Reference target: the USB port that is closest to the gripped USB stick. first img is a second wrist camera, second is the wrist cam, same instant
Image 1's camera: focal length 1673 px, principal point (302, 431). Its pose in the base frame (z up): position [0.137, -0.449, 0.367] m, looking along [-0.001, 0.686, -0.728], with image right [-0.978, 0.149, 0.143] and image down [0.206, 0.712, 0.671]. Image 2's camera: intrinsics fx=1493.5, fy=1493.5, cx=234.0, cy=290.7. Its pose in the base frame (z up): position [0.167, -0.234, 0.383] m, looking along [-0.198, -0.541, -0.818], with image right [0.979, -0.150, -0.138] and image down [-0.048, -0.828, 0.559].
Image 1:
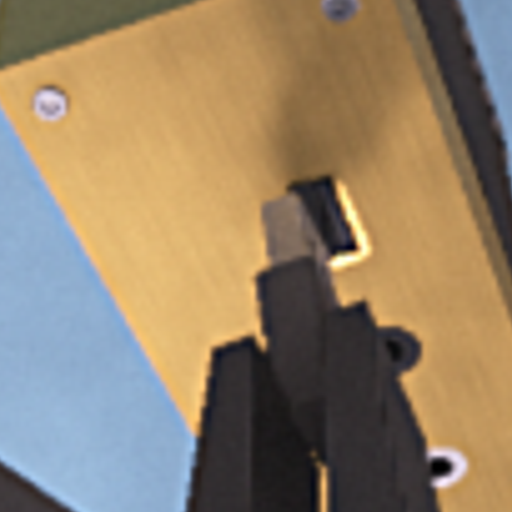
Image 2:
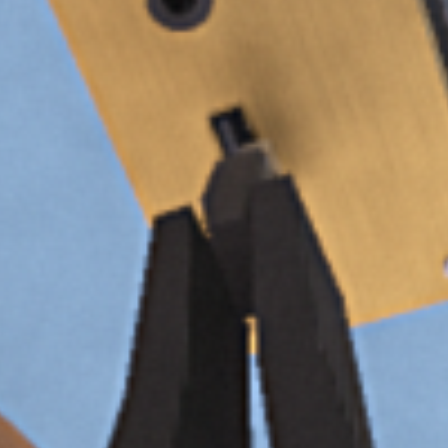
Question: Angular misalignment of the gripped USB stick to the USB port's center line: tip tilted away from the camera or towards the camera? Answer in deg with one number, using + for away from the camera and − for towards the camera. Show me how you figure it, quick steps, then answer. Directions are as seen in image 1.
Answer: If it were straight, the gripped USB stick would be seen about 38° from end-on
It's seen about 46° from end-on
Its tail end leans 46 - 38 = 8° away from the camera, so its tip points towards the camera
=> -8
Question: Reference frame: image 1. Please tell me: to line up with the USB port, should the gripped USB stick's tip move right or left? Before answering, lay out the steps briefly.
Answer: Tip at (294, 229), USB port at (328, 219)
Gap along the axis ≈ 4.8 mm
Pushed straight in, it lands at (293, 204)
Its miss has a component of 33.8 px left
Scale that way ≈ 8.39 px/mm
Offset = 33.8 / 8.39 = 4.0 mm
=> Right
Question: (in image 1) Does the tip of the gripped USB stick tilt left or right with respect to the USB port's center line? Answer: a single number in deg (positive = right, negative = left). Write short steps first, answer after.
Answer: Tip at (294, 229)
20 mm back along its center line: (317, 361)
If it were straight, that would be at (302, 343)
The difference has a component of 13.6 px right
At about 9.19 px/mm, that's 13.6 / 9.19 = 1.5 mm
Its tail end leans asin(1.5 / 20) = 4° that way, so its tip points left
=> -4
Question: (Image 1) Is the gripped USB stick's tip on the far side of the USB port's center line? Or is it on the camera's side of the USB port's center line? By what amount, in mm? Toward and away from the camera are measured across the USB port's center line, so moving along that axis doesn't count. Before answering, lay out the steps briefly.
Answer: Image 1: tip at (294, 229), USB port at (328, 219)
Image 2: tip at (269, 182), USB port at (239, 149)
Let g be the gap along the axis, d the offset away from image 1's camera, and s the offset to the right in image 1
s ≈ -4.0 mm
In image 1 it looks 0.8 mm out along the axis: 0.61 g + 0.79 d + 0.01 s = 0.8
In image 2 it looks 4.0 mm out along the axis: 0.45 g - 0.88 d + 0.12 s = 4.0
Solving: g = 4.8 mm, d = -2.6 mm
=> Camera's side, 2.6 mm
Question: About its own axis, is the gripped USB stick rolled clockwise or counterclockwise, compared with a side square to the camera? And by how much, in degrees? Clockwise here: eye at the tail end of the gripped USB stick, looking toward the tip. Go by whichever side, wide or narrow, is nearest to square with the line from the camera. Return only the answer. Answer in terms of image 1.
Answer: Counterclockwise, 13 degrees
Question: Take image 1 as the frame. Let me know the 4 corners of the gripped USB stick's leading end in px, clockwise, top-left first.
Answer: (258, 202), (295, 190), (329, 254), (294, 267)
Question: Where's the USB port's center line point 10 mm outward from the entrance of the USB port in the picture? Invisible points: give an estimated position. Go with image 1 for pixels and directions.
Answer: (333, 273)
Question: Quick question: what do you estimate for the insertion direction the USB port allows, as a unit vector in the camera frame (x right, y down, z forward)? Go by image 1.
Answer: [-0.04, -0.70, 0.71]
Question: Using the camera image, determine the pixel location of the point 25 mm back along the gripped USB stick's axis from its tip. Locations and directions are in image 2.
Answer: (248, 252)
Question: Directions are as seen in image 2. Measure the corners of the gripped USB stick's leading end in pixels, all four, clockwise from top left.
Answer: (238, 146), (270, 137), (299, 217), (268, 226)
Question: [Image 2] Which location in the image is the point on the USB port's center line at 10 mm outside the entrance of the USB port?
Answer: (237, 184)
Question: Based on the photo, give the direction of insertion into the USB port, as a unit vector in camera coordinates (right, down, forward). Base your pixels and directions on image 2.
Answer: [0.04, -0.53, 0.85]
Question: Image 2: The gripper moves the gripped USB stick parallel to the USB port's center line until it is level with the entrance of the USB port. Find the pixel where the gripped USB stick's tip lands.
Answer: (269, 165)
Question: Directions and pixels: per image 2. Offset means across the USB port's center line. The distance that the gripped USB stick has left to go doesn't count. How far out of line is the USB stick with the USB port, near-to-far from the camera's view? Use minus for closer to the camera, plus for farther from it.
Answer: +2.2 mm
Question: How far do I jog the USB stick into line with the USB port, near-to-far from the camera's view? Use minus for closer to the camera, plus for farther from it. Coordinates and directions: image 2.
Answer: -2.2 mm
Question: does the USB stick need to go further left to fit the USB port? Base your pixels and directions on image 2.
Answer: yes
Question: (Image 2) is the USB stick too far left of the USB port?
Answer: no
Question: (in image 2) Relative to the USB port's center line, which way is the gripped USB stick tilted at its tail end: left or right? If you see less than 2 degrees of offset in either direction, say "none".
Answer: Left
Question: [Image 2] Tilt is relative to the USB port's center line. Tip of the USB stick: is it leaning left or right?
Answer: Right.
